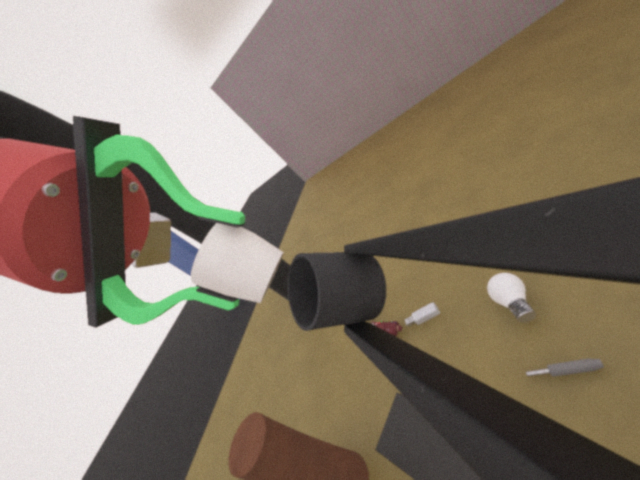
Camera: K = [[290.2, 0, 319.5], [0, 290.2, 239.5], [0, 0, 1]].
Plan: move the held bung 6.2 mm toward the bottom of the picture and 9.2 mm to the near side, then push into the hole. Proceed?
No. Tilt the held bung's tail end 27° toward the bottom of the picture and 21° to the near side, pivoting on its leading end. Then make that move, and guide it straight in.
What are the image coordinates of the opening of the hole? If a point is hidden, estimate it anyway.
(301, 291)
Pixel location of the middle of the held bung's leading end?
(272, 277)
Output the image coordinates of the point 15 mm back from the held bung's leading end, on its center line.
(236, 262)
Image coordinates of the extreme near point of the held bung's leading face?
(273, 271)
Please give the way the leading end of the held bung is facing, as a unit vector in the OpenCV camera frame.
[0.91, 0.40, 0.05]
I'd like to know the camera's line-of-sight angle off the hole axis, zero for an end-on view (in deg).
66°
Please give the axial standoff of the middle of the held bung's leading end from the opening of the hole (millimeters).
8.2 mm
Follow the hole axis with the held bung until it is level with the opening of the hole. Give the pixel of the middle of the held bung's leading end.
(291, 276)
